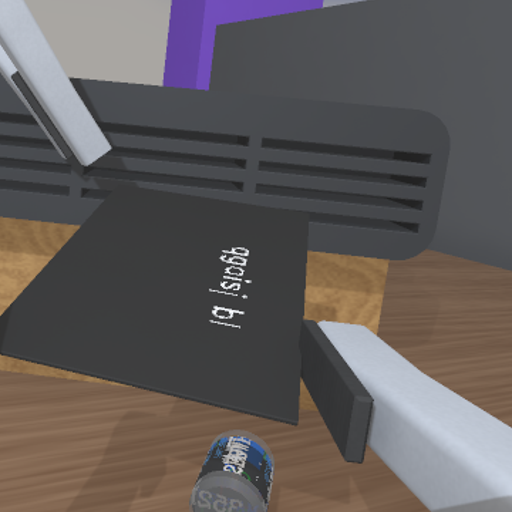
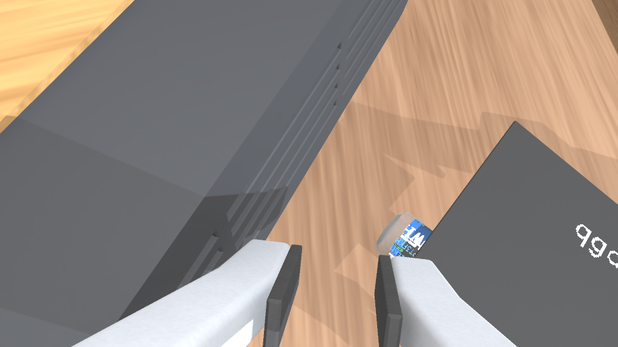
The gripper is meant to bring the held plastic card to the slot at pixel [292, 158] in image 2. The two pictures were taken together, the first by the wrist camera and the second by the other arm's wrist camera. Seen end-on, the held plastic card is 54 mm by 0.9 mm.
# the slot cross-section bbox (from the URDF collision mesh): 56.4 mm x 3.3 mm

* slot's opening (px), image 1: (162, 179)
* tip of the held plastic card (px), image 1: (210, 199)
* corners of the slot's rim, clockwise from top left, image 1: (83, 166), (243, 182), (242, 192), (83, 175)
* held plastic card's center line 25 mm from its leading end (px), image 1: (193, 234)
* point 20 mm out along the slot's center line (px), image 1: (162, 184)
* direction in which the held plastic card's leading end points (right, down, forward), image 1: [0.30, -0.36, 0.88]
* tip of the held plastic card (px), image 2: (466, 184)
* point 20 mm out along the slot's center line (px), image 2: (361, 188)
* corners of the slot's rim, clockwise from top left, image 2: (338, 81), (338, 88), (237, 249), (235, 243)
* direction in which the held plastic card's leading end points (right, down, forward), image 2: [-0.75, -0.65, 0.09]
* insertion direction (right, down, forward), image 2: [-0.89, -0.40, 0.23]
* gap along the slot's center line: 43.5 mm
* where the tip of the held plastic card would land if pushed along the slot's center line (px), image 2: (315, 122)
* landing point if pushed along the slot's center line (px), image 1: (201, 184)

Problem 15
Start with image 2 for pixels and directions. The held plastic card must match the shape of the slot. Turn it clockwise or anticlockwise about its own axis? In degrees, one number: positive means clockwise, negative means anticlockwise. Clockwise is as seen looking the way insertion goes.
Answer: 0

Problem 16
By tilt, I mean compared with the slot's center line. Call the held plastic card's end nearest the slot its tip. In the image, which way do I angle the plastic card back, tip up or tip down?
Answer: Tip down

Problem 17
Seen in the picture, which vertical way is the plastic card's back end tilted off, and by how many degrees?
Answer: Down, 18°

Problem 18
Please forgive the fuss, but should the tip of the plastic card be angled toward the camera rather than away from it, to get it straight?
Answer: No

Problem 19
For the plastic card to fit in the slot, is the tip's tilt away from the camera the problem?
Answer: No

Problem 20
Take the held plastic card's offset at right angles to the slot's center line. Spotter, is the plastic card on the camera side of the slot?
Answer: No

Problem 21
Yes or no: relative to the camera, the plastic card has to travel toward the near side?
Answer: Yes

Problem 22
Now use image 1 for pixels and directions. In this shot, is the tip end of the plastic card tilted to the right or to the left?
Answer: It's tilted to the right.

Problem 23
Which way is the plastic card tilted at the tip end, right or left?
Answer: Right
